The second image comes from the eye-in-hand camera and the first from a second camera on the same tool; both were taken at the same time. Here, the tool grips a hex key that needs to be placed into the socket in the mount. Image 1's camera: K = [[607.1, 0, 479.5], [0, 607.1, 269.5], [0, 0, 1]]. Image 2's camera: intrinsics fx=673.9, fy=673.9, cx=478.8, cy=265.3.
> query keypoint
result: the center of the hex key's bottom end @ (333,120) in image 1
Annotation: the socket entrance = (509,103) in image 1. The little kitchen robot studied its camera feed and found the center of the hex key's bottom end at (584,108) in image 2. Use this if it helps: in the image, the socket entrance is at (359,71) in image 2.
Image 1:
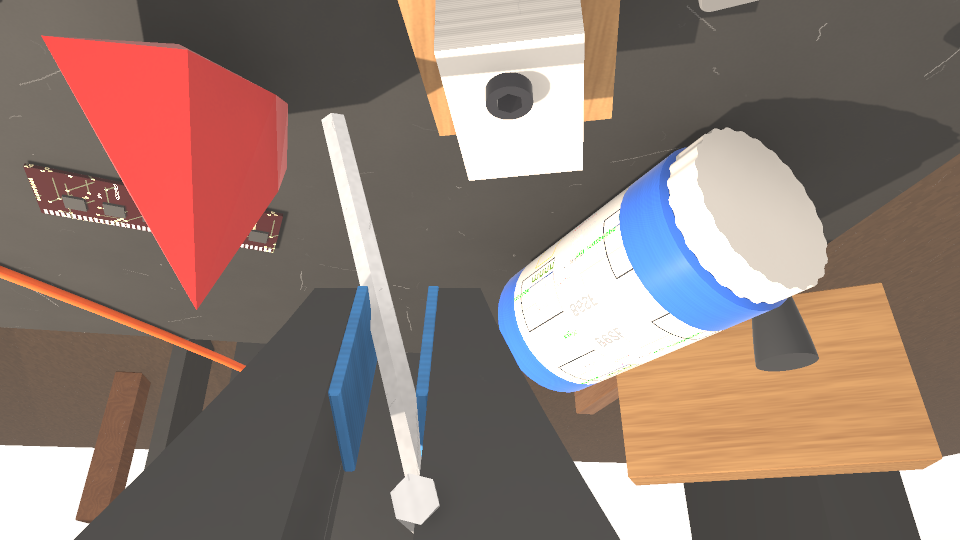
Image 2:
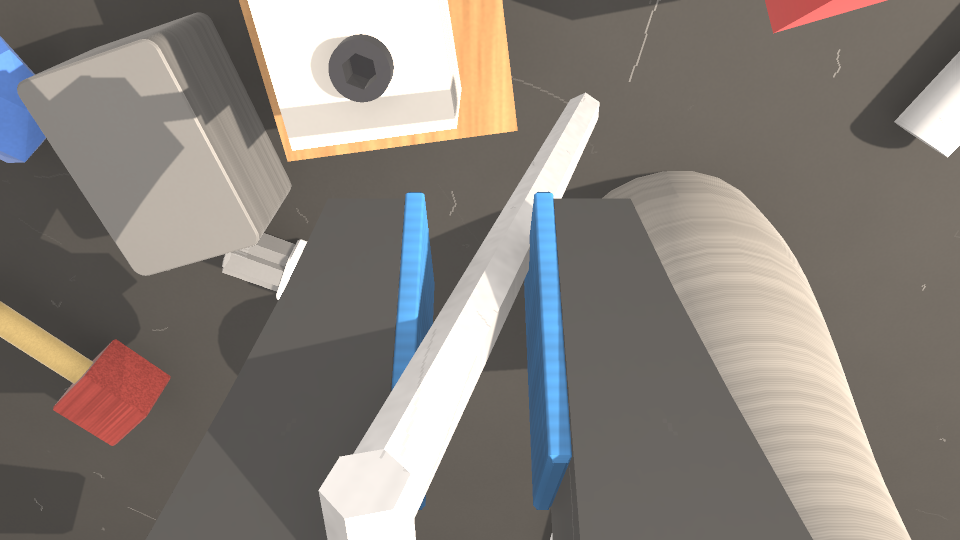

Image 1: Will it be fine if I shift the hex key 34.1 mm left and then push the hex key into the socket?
No. That move goes the wrong way. Tilt the hex key's back end 16° left and 3° away from the camera, pivoting on its tip. Roll it 8° counterclockwise, as seen from its back end. Shift the hex key 34.1 mm right. Then push it straight in.
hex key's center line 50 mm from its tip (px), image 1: (392,359)
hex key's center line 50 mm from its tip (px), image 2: (490,284)
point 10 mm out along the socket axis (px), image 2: (347,89)
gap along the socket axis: 7.1 mm
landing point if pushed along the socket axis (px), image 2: (578,94)
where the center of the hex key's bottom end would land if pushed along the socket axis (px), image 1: (337,92)
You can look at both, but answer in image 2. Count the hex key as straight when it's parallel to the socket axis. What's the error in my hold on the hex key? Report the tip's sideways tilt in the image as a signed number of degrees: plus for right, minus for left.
16°
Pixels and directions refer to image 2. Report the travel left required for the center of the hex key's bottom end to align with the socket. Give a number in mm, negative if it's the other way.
34.1
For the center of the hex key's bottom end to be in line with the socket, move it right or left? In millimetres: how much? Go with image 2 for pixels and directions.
left, 34.1 mm
